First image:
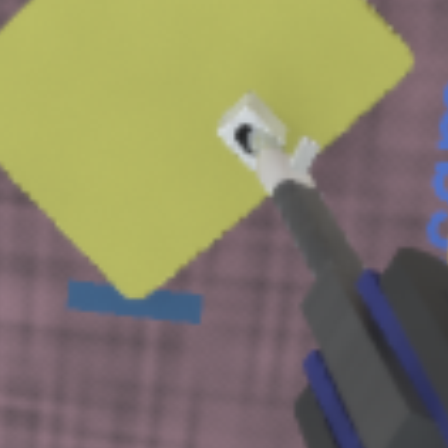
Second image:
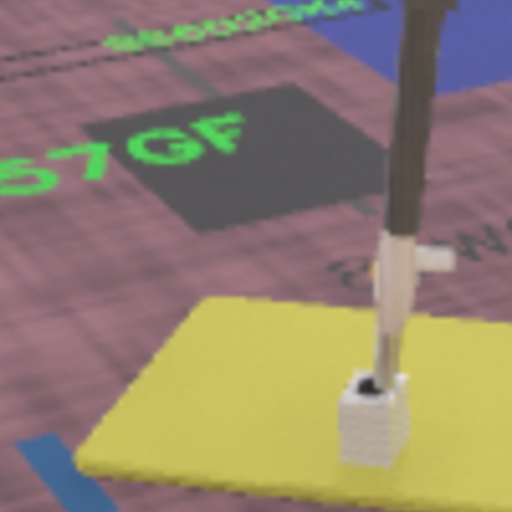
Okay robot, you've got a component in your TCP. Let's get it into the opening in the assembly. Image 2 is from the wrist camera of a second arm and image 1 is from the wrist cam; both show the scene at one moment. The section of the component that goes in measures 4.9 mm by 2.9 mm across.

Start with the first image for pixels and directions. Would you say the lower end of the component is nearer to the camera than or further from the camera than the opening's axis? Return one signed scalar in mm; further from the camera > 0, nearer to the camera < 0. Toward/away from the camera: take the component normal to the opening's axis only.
-1.0
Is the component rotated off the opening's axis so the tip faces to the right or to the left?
left
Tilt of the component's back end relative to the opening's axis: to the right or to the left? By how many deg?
14° right
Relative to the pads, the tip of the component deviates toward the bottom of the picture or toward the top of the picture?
down
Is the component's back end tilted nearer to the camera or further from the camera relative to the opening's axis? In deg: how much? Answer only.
2° nearer
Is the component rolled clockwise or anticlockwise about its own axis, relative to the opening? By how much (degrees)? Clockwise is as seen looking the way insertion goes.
Can't tell exactly from this view: somewhere between 7° clockwise and 24° anticlockwise. A closer look or another angle would help.
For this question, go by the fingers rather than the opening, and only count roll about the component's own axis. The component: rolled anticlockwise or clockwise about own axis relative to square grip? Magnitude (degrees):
Can't tell exactly from this view: probably between 9° clockwise and 23° anticlockwise. I'd look again from closer, or from another side.
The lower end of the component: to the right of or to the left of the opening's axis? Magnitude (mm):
1.6 mm right
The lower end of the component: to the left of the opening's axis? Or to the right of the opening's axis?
right
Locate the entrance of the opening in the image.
x=250, y=140
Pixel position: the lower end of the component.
x=262, y=139
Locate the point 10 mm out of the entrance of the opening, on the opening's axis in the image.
x=245, y=163
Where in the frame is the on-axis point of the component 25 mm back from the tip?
x=299, y=202
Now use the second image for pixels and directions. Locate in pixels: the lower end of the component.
x=384, y=379
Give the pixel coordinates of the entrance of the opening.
x=372, y=386
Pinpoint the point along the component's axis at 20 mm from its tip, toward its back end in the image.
x=398, y=245
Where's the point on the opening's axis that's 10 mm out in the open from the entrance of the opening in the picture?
x=368, y=311
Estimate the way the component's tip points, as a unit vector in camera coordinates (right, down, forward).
[-0.13, 0.74, 0.66]
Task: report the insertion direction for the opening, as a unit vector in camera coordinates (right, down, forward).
[0.00, 0.87, 0.49]
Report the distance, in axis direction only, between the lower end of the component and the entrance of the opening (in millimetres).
1.4
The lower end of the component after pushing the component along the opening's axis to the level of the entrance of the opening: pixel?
x=384, y=390
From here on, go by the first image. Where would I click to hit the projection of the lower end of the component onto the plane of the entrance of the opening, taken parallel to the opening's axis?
x=262, y=136
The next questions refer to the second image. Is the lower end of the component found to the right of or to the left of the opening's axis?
right
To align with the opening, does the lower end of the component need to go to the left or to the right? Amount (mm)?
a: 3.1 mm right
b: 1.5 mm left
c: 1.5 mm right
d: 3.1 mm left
b
